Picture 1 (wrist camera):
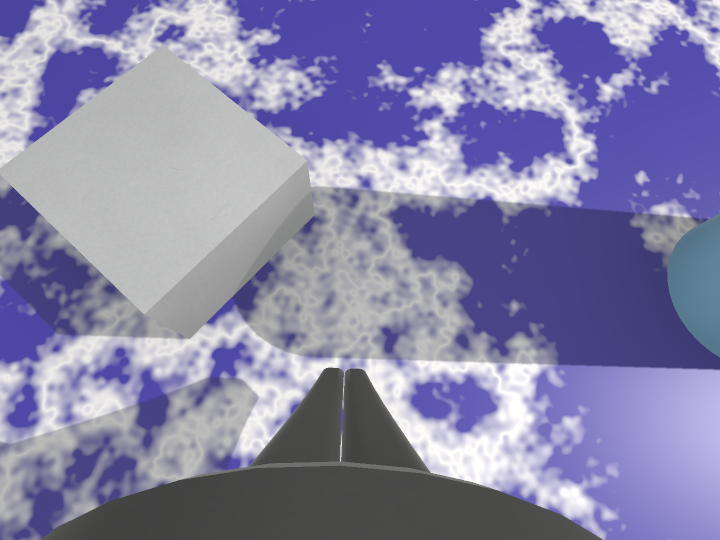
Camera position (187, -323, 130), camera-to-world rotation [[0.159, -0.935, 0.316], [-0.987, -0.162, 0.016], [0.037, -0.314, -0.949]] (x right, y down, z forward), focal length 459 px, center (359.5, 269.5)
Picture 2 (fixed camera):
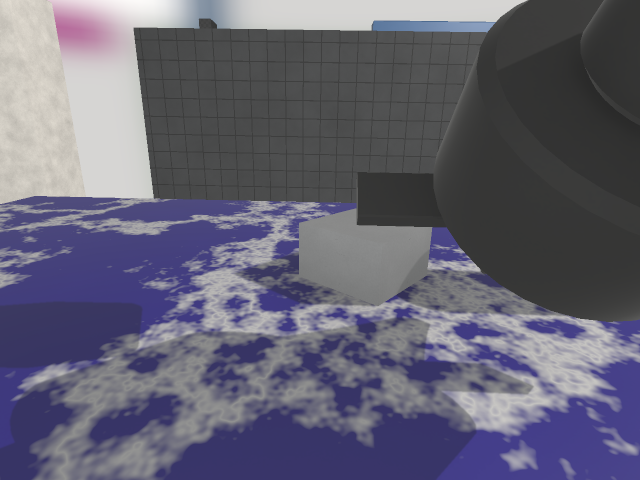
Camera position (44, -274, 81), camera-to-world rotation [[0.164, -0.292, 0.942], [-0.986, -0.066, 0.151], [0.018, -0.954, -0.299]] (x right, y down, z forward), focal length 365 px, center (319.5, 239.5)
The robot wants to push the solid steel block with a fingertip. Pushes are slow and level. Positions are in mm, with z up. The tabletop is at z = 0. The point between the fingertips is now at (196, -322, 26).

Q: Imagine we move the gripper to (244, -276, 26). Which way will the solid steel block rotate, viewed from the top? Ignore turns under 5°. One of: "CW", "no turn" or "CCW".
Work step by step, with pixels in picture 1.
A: The push goes from (344, 379) to (199, 158).
In picture 1, it goes mostly up.
The center of mass is at (176, 195). Projected to the push's height, it's at (161, 175).
The push's line passes right of the center of mass.
Pushing up, right of the center of mass, turns it counterclockwise.
Answer: CCW

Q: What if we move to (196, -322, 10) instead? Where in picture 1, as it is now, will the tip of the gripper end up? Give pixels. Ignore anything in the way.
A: (343, 385)

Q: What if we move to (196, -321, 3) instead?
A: (339, 386)
